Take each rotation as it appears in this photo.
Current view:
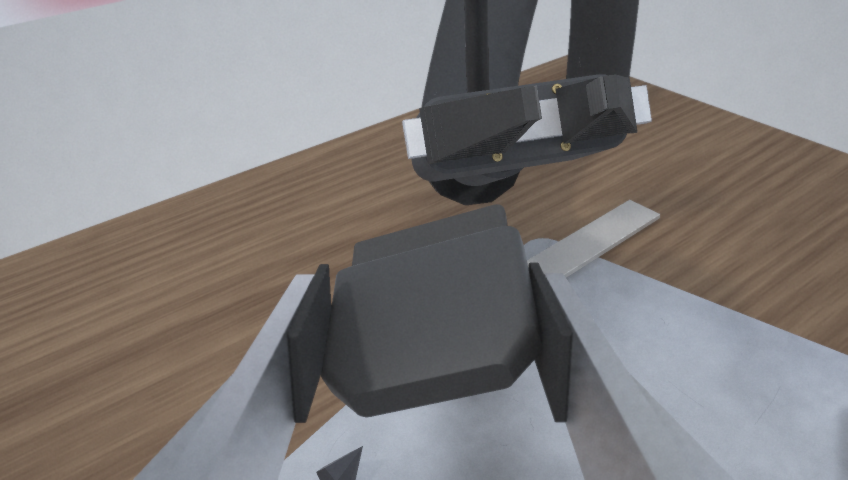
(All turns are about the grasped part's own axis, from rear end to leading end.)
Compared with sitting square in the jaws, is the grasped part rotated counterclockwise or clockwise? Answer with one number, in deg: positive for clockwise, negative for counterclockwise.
-19
